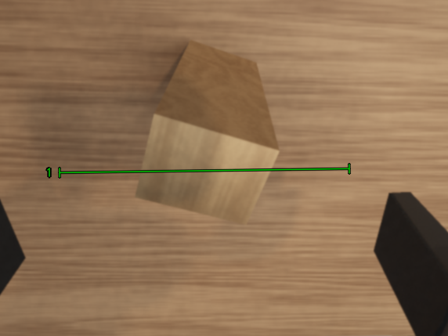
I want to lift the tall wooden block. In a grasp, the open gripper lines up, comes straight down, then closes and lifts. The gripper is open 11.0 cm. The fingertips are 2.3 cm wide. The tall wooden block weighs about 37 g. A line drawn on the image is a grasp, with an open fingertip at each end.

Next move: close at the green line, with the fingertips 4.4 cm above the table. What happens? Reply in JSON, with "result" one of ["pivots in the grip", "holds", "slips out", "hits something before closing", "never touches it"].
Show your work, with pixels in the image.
Open fingertips: (59, 172) and (349, 168)
Way in: clear.
The fingers overlap it by 3.9 cm from their tips.
They meet a corner or a slope.
That's too steep for friction to hold.
Answer: {"result": "slips out"}
